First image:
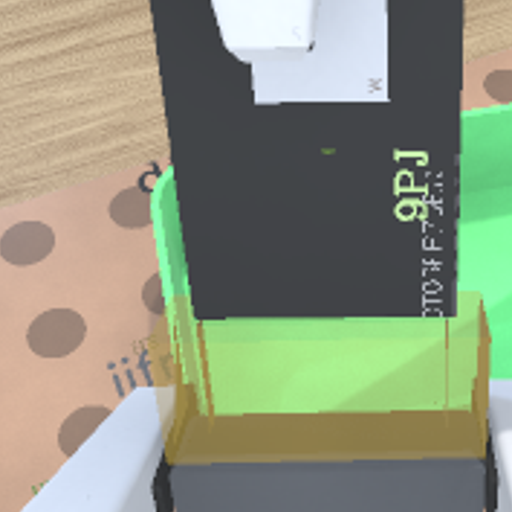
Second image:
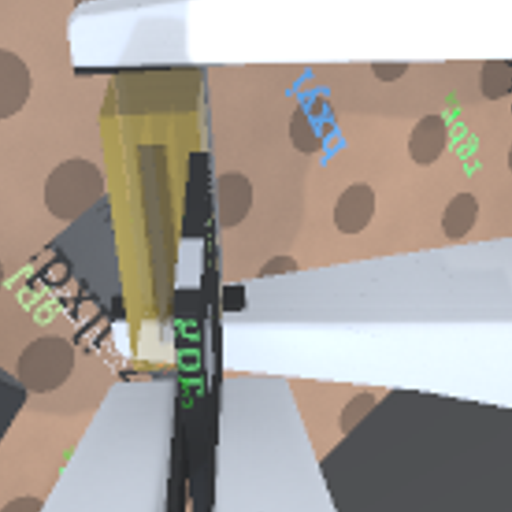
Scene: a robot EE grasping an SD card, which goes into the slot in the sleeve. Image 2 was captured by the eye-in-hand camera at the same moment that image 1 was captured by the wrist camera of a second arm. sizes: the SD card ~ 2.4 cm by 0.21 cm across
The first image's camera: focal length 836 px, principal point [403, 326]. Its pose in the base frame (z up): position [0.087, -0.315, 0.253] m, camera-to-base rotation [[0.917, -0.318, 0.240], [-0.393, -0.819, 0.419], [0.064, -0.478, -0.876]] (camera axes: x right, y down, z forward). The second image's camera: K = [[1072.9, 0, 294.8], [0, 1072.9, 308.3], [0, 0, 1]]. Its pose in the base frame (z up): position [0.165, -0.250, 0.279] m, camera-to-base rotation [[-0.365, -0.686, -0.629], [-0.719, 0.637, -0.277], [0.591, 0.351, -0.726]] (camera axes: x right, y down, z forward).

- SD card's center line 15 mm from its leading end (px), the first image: [317, 153]
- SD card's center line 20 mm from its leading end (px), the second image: [200, 355]

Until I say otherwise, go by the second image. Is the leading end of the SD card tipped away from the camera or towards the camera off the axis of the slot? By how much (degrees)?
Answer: 0.0°

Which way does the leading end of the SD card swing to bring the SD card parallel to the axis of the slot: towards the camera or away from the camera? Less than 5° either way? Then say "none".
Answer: none

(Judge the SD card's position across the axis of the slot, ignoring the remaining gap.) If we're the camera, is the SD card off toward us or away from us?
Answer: toward us
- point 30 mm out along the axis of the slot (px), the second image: [141, 412]
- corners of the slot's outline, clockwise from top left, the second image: [138, 148], [164, 147], [185, 342], [162, 343]

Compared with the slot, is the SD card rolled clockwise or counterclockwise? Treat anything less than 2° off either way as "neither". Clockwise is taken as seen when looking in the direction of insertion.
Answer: neither

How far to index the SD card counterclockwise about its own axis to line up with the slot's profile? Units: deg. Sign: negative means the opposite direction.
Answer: +0.7
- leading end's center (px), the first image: [326, 313]
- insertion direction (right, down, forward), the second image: [-0.04, -0.52, 0.85]
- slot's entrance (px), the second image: [163, 250]
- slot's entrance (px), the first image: [323, 315]
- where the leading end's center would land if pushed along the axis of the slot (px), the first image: [327, 339]
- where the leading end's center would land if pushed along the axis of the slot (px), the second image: [207, 242]
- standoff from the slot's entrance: 0.26 cm
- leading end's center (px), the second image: [207, 253]

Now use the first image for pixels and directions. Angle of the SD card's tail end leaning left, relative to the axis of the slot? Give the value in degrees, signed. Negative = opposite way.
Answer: 0.0
